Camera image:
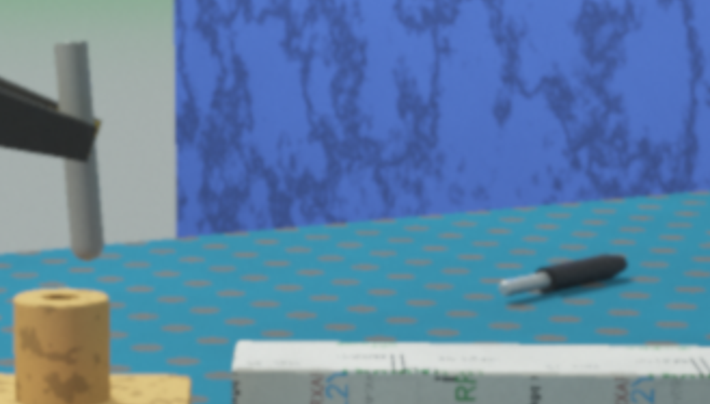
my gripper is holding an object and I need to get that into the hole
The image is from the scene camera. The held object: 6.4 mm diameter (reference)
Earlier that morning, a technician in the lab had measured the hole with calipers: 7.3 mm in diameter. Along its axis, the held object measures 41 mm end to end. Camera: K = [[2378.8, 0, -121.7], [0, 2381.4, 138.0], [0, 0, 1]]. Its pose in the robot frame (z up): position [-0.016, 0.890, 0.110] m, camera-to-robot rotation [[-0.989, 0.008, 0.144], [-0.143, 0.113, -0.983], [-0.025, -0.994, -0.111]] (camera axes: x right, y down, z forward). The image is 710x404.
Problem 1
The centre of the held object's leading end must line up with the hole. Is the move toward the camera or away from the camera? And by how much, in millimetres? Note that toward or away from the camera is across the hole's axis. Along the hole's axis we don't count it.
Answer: Can't tell exactly from this view: probably between 2.0 mm toward and 8.0 mm away. A closer look or another angle would help.
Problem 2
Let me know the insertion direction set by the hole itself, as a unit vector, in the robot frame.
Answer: [0.00, 0.00, -1.00]
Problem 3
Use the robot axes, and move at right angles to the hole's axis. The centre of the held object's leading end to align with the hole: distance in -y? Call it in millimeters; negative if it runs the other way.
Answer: -0.3
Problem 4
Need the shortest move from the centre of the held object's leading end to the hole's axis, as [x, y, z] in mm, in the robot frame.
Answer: [5.3, 0.3, 0.0]
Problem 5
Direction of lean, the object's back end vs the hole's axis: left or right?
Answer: left
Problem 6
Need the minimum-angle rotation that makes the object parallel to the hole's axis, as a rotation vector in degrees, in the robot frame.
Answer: [-3, -4, 0]
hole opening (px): (61, 296)
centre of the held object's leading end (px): (88, 260)
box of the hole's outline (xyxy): [42, 293, 80, 300]
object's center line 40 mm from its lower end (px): (71, 49)
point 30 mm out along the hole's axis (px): (58, 139)
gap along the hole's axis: 6.9 mm
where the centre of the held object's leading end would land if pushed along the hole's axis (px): (89, 296)
